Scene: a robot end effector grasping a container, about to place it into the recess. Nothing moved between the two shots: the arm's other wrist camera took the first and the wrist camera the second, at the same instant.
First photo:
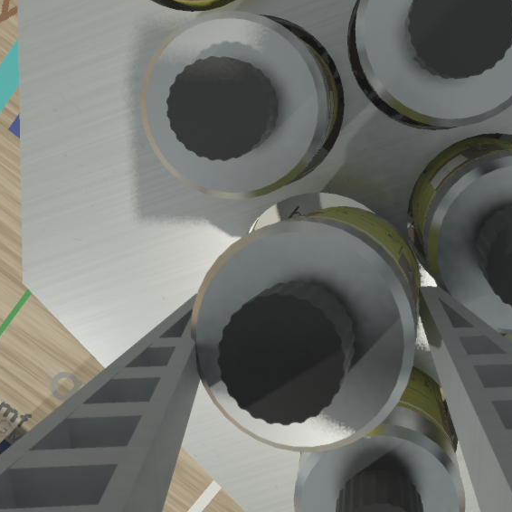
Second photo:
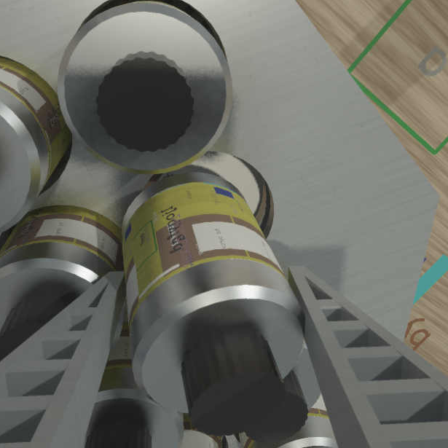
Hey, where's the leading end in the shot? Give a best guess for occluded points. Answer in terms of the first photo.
(343, 282)
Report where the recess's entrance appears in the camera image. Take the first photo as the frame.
(319, 275)
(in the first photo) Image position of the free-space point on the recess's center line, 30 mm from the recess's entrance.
(309, 314)
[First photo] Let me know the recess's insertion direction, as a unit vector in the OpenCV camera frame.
[0.03, -0.13, 0.99]
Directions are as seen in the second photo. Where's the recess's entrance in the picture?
(206, 216)
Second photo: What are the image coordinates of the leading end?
(186, 225)
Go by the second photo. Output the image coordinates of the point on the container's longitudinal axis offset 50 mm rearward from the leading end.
(219, 338)
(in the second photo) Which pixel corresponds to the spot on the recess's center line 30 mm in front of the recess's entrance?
(215, 261)
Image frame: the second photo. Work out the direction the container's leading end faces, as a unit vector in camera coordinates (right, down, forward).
[-0.25, -0.48, 0.84]
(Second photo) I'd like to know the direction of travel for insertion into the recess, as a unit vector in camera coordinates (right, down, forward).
[-0.14, -0.35, 0.93]
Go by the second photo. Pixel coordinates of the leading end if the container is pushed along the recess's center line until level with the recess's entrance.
(185, 217)
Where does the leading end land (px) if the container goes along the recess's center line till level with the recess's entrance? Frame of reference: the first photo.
(344, 276)
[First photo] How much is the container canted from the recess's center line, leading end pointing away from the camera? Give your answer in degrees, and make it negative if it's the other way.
7
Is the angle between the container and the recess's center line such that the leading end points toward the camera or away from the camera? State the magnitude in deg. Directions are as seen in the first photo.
away, 7 deg
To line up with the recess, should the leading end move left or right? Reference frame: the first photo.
left
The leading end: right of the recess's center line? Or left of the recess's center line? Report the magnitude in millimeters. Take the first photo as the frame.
right, 7.5 mm
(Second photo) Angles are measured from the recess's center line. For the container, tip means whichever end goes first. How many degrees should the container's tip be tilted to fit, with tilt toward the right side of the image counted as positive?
6°
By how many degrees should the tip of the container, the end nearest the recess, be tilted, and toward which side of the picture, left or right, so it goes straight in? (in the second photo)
6° to the right
